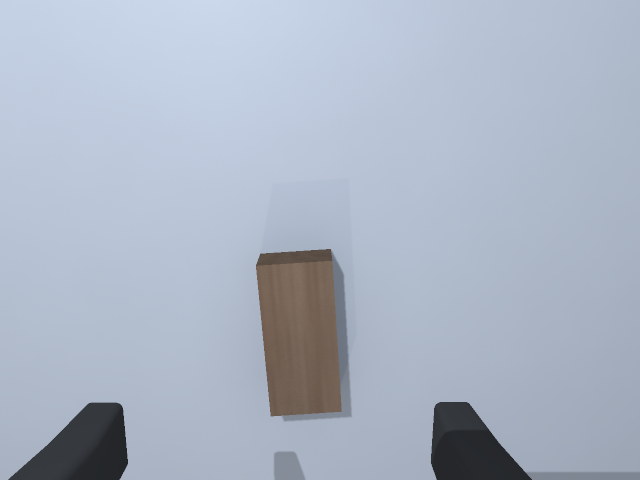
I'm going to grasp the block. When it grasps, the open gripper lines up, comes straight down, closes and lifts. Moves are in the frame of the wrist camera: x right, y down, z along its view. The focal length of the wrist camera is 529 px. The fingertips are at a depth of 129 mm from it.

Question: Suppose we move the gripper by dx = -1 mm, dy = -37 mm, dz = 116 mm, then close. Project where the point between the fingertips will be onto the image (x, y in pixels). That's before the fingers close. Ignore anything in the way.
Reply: [297, 263]

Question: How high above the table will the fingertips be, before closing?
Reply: 19 mm

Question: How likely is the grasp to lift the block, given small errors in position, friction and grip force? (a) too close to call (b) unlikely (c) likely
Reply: a

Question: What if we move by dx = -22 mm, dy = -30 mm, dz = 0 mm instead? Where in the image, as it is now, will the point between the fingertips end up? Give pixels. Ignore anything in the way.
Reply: [188, 313]

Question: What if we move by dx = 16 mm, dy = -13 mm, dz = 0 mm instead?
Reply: [346, 383]

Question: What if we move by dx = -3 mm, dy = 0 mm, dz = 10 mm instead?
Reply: [273, 421]

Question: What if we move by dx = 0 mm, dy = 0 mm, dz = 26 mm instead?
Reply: [286, 403]

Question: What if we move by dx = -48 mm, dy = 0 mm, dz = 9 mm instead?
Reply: [100, 422]

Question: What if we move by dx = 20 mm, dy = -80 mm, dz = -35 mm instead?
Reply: [378, 60]

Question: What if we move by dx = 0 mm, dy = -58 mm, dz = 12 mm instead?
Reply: [283, 202]

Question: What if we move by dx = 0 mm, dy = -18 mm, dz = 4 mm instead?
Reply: [280, 358]
